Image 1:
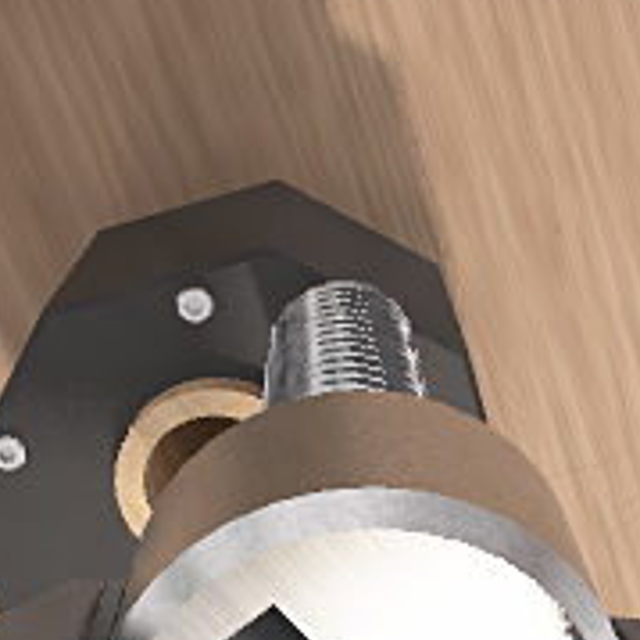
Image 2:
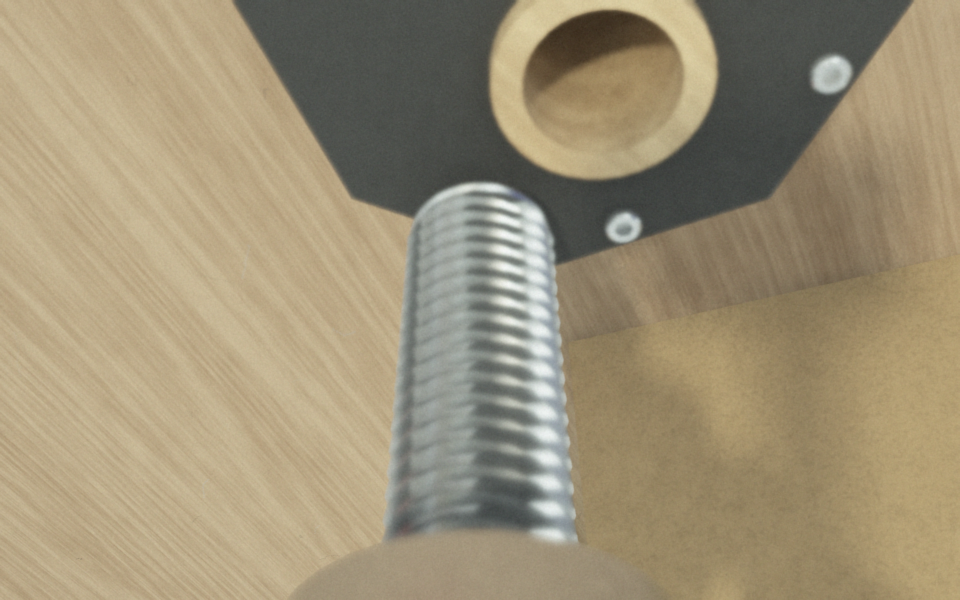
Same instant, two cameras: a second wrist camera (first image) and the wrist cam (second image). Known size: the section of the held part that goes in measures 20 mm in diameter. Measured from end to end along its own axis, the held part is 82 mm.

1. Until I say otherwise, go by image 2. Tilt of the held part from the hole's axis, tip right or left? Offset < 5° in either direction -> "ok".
ok

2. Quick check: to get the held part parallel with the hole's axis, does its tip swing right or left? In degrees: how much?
0.0°

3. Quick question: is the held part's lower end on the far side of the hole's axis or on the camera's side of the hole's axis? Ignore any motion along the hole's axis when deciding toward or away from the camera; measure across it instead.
far side

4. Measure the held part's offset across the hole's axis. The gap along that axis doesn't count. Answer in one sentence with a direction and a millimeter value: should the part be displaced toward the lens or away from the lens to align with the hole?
It should be displaced 20.7 mm toward the lens.
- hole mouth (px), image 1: (216, 482)
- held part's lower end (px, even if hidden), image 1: (342, 348)
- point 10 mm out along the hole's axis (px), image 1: (210, 516)
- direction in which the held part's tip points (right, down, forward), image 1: [-0.07, -0.29, 0.95]
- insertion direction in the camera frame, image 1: [-0.07, -0.29, 0.95]
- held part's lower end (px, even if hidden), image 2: (479, 237)
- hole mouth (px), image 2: (602, 85)
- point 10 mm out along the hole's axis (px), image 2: (610, 127)
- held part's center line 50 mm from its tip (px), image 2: (479, 539)
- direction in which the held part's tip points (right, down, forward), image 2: [0.00, -0.66, 0.75]
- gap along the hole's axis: 2.2 mm
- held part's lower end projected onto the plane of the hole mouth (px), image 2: (479, 228)
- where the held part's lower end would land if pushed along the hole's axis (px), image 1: (342, 342)
